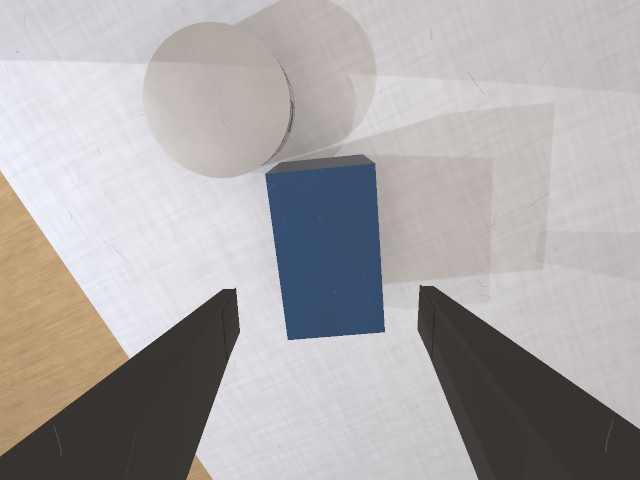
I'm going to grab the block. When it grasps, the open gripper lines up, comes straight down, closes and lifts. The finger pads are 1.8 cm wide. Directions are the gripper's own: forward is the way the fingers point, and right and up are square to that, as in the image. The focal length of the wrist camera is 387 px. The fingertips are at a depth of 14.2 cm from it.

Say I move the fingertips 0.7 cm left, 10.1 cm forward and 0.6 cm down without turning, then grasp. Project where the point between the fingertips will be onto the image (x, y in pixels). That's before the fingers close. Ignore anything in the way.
[315, 245]

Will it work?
No.

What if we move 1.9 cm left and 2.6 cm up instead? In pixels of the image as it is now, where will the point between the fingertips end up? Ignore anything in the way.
[271, 242]

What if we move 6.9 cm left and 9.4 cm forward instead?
[211, 240]
